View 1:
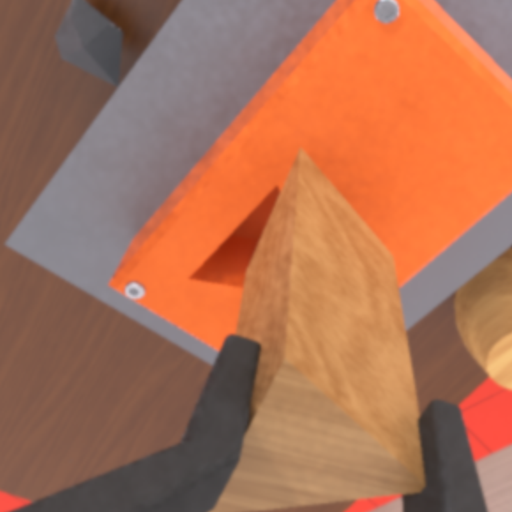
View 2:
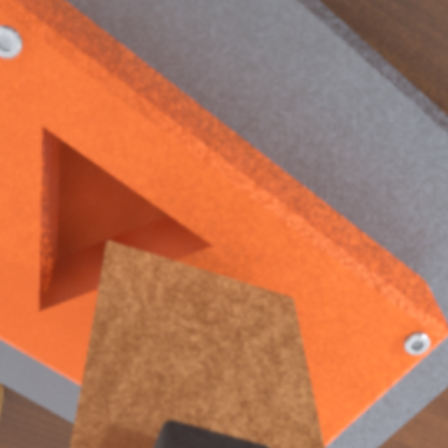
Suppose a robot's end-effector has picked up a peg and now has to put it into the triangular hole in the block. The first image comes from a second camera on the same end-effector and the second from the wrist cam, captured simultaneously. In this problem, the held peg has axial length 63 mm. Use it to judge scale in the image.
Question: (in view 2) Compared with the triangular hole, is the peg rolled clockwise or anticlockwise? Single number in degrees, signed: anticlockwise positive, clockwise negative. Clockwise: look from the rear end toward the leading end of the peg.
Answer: 17.8
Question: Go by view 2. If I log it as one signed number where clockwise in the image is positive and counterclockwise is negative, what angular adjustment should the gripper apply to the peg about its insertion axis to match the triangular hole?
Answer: 17.8°
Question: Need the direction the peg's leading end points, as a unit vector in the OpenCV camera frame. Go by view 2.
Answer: [-0.03, -0.59, 0.81]
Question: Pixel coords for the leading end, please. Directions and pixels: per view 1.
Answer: x=313, y=228
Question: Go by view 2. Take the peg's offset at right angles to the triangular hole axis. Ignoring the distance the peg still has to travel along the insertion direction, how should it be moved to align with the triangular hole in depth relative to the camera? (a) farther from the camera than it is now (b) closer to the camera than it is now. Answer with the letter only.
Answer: b
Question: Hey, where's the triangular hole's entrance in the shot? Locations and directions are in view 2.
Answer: x=98, y=232
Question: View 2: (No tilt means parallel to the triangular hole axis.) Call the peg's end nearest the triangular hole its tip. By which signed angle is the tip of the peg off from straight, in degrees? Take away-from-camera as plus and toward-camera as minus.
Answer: -2.5°
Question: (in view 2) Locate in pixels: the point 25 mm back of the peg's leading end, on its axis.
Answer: x=184, y=402
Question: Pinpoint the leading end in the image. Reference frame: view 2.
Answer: x=184, y=314
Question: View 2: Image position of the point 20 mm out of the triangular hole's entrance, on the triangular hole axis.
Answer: x=85, y=284
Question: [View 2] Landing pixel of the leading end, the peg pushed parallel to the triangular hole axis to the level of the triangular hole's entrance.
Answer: x=185, y=289
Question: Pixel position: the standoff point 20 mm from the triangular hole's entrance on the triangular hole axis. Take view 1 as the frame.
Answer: x=254, y=308
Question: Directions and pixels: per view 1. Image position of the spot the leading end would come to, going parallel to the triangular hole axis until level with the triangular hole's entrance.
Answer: x=316, y=207
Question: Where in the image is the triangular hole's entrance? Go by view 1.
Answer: x=265, y=257
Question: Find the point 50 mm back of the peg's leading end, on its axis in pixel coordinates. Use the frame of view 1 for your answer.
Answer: x=309, y=392
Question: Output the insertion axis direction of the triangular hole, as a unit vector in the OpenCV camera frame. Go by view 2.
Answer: [-0.02, -0.55, 0.83]
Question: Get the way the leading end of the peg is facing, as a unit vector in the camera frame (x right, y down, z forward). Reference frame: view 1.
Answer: [-0.07, -0.55, 0.83]
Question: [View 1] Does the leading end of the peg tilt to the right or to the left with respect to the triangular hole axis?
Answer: Left
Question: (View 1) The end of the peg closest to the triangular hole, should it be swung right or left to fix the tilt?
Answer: It should be swung right.
